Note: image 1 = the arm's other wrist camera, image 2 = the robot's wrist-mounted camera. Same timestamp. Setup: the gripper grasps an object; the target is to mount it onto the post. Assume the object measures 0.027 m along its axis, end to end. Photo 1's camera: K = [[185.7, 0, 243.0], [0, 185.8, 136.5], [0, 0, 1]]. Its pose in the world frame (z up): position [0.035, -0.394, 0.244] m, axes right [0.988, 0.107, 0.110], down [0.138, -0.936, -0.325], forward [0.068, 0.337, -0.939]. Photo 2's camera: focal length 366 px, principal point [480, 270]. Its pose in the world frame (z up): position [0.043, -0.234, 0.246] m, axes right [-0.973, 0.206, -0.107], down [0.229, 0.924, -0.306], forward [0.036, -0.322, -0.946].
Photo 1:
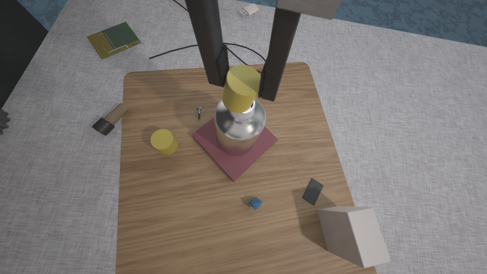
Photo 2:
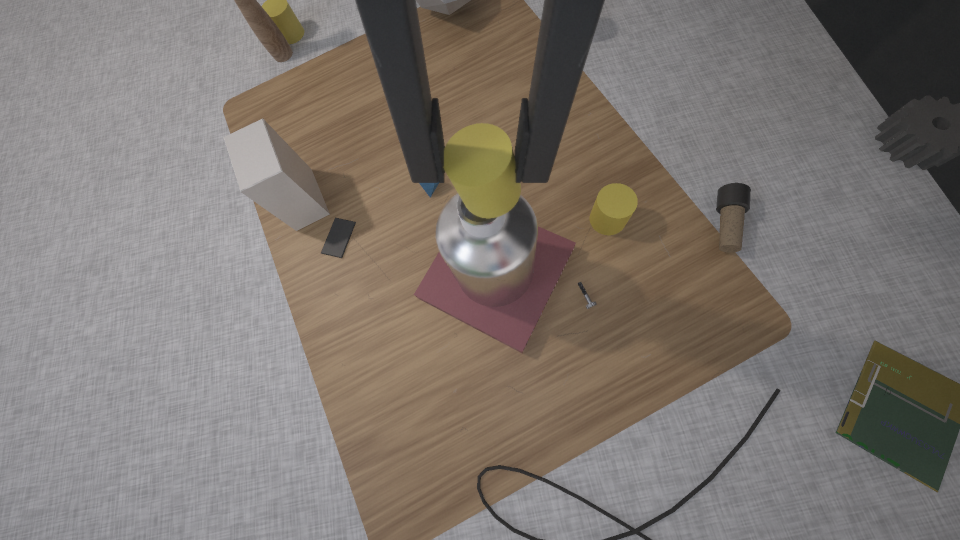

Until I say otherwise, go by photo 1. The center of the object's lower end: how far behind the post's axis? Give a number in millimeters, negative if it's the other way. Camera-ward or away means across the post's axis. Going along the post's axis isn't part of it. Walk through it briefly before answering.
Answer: Photo 1: lower end at [237, 99], post at [243, 102]
Photo 2: lower end at [491, 190], post at [480, 204]
Let g be the gap along the axis, d the offset away from photo 1's camera, and s the offset to the right in photo 1
s ≈ -5.7 mm
In photo 1 it looks 1.3 mm out along the axis: 0.5 g + 0.86 d + 0.03 s = 1.3
In photo 2 it looks 4.3 mm out along the axis: 0.48 g - 0.88 d + 0.03 s = 4.3
Solving: g = 6.0 mm, d = -1.8 mm
Answer: -1.8

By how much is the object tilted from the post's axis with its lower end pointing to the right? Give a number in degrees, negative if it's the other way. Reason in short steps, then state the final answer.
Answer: Lower end at [237, 99]
20 mm back along its center line: [242, 85]
If it were straight, that would be at [239, 85]
The difference has a component of 3.2 px to the right
At about 1.38 px/mm, that's 3.2 / 1.38 = 2.3 mm
Its rear end leans asin(2.3 / 20) = 7° that way, so its lower end points to the left
Answer: -7

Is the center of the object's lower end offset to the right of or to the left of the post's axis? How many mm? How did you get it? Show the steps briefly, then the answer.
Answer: Lower end at [237, 99], post at [243, 102]
Gap along the axis ≈ 6.0 mm
Pushed straight on, it lands at [236, 103]
Its miss has a component of 6.7 px to the left
Scale that way ≈ 1.16 px/mm
Offset = 6.7 / 1.16 = 5.8 mm
Answer: 5.8 mm left
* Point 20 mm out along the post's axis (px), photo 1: [246, 89]
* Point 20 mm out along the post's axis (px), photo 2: [474, 179]
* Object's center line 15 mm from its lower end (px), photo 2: [483, 172]
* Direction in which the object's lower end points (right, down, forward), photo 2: [0.22, 0.27, 0.94]
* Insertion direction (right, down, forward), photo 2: [0.11, 0.31, 0.95]
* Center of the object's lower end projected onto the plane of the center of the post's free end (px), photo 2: [492, 197]

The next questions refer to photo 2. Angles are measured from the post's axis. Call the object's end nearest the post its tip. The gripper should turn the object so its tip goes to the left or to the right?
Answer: So the tip goes to the left.

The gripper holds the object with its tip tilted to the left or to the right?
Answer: The tip is tilted to the right.
